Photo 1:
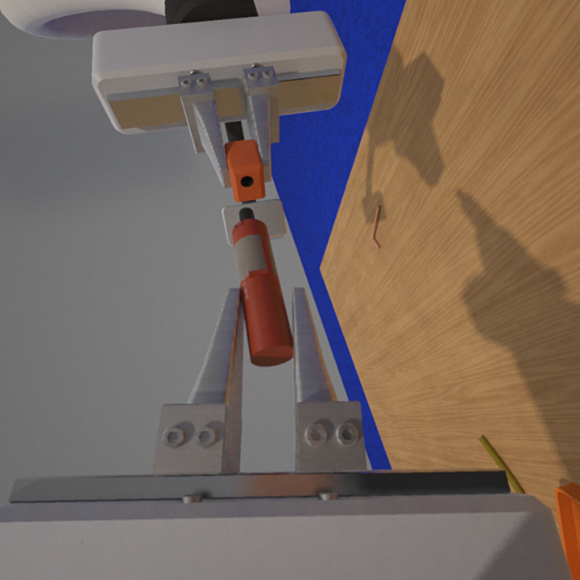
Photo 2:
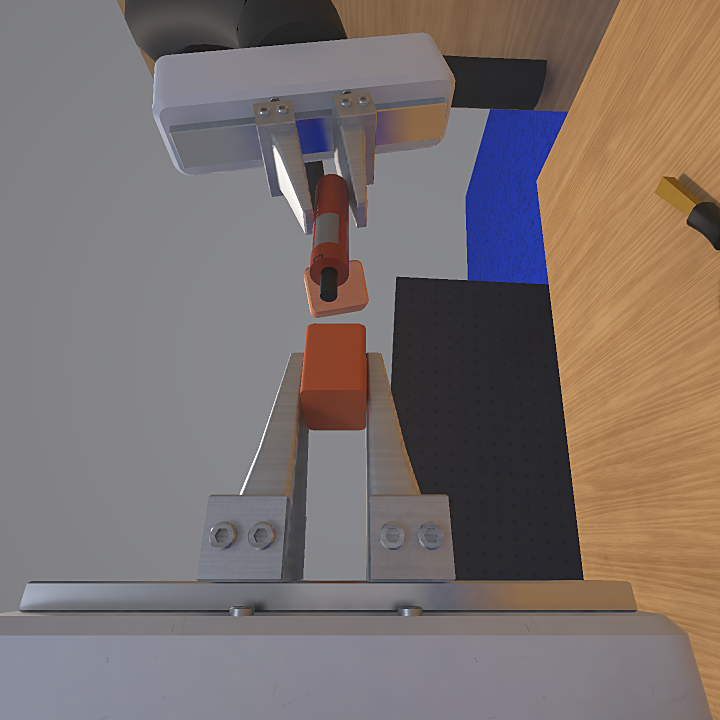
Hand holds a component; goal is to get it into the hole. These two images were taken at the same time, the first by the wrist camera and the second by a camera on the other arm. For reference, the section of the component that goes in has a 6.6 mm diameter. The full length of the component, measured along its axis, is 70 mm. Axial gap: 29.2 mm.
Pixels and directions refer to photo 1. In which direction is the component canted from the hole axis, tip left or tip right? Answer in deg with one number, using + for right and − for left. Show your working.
Tip at (246, 212)
50 mm back along its center line: (263, 305)
If it were straight, that would be at (266, 305)
The difference has a component of 2.5 px left
At about 2.77 px/mm, that's 2.5 / 2.77 = 0.9 mm
Its rear end leans asin(0.9 / 50) = 1° that way, so its tip points right
=> +1
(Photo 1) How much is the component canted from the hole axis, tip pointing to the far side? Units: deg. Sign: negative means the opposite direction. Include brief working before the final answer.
If it were straight, the component would be seen about 42° from end-on
It's seen about 42° from end-on
Its rear end leans 42 - 42 = 0°
=> 0
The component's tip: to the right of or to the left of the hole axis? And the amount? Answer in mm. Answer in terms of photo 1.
3.7 mm left
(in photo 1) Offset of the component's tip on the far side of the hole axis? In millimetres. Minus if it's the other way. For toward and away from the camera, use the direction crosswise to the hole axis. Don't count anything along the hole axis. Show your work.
Photo 1: tip at (246, 212), hole at (247, 181)
Photo 2: tip at (328, 296), hole at (336, 348)
Let g be the gap along the axis, d the offset away from photo 1's camera, and s the offset to the right in photo 1
s ≈ -3.7 mm
In photo 1 it looks 12.7 mm out along the axis: 0.6 g + 0.8 d + 0.01 s = 12.7
In photo 2 it looks 19.1 mm out along the axis: 0.78 g + 0.62 d = 19.1
Solving: g = 29.3 mm, d = -6.1 mm
=> -6.1
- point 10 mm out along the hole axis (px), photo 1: (250, 194)
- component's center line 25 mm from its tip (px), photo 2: (330, 252)
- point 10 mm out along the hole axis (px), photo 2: (337, 324)
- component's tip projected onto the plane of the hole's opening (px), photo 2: (324, 359)
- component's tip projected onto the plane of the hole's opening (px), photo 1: (237, 172)
